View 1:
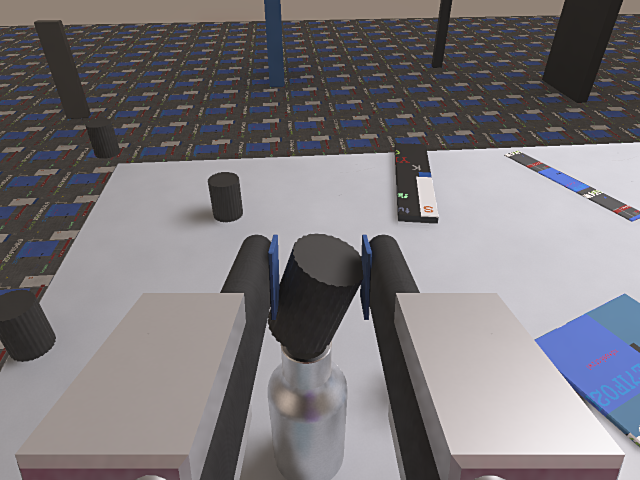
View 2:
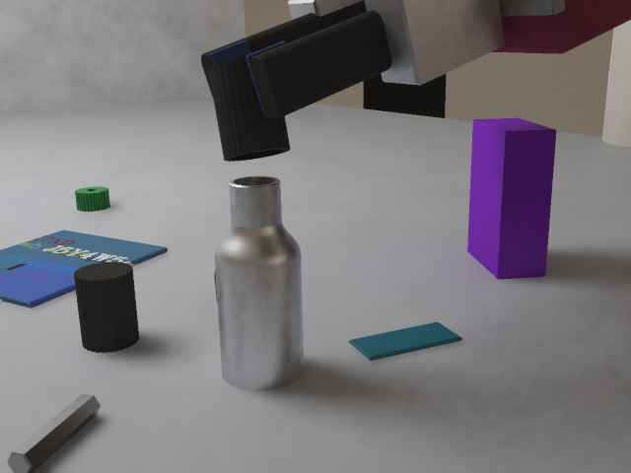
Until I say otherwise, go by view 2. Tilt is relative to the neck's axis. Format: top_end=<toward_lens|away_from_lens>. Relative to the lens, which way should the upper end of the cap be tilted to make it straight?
top_end=toward_lens
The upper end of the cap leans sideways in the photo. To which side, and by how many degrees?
Left, 7°
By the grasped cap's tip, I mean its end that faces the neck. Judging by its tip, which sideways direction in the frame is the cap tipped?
Right
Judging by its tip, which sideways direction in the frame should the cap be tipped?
Left
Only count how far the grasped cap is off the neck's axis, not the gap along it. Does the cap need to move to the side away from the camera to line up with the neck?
Yes
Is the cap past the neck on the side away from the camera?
No
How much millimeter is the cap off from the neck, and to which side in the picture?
1.3 mm to the right
